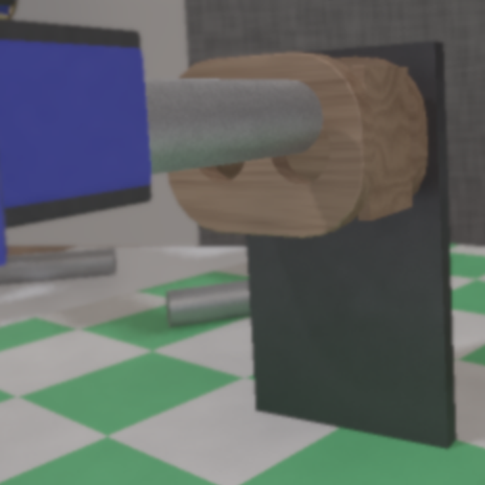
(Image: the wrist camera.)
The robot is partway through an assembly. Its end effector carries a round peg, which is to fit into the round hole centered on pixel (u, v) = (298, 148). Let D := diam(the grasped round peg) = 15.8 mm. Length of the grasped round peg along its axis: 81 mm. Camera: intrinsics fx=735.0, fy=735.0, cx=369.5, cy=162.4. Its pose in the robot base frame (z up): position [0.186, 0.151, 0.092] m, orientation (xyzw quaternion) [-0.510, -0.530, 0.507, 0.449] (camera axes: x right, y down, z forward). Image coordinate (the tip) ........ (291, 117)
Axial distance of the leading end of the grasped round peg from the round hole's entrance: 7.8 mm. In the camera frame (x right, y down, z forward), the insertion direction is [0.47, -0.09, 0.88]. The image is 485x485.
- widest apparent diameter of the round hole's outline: 72 px
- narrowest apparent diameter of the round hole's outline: 60 px
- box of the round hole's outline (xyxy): [269, 112, 329, 184]
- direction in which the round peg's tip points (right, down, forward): [0.47, -0.09, 0.88]
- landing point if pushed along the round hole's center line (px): (311, 115)
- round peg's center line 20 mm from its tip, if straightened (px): (231, 121)

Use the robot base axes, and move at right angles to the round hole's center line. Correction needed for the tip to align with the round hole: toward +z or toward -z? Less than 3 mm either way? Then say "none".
-z

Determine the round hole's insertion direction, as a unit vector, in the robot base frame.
[-0.92, 0.40, 0.00]

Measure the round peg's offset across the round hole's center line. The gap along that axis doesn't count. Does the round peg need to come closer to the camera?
No.

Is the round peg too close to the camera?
Yes.

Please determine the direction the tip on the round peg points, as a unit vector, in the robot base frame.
[-0.92, 0.40, 0.00]

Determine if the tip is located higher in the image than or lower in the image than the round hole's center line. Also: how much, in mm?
6.9 mm higher

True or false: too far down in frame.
False

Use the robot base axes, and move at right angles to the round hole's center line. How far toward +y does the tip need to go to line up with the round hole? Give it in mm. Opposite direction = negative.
-3.3
